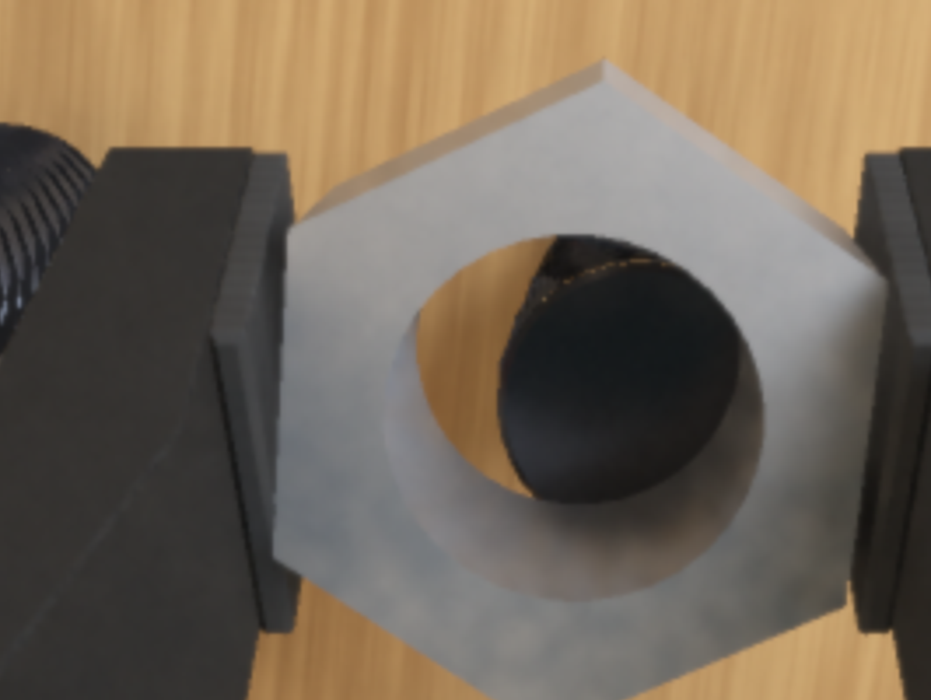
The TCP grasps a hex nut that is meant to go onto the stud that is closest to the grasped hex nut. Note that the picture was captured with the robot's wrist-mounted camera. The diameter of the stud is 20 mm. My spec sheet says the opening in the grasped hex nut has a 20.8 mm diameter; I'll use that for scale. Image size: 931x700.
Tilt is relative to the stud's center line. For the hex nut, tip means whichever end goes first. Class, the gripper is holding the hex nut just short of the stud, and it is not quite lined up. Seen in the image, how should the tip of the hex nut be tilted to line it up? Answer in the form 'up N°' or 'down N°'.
down 2°
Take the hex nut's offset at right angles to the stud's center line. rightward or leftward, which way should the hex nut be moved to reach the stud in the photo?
rightward
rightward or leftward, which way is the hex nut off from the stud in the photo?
leftward
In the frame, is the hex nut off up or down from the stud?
up
